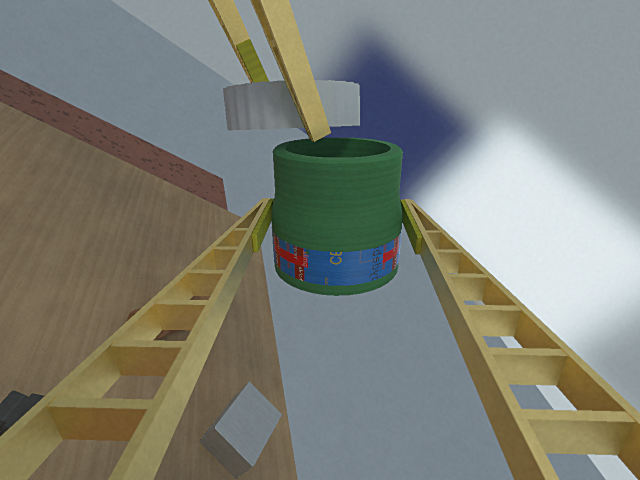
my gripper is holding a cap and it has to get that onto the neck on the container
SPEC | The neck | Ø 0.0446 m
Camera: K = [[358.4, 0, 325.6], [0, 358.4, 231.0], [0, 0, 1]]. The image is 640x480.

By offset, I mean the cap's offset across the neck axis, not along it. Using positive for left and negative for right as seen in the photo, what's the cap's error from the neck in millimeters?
+15.4 mm
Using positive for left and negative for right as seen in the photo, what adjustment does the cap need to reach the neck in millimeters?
-15.4 mm
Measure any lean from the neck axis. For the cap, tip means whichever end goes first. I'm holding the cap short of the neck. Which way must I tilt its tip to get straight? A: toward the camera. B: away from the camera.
B
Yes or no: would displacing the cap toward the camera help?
Yes
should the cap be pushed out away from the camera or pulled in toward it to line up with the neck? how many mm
pulled in toward the camera, 13.8 mm
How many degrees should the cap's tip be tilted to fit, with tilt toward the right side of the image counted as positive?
-1.8°
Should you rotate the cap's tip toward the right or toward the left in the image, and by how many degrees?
Toward the left, 1.8°
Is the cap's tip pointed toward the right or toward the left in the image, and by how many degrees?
Toward the right, 1.8°
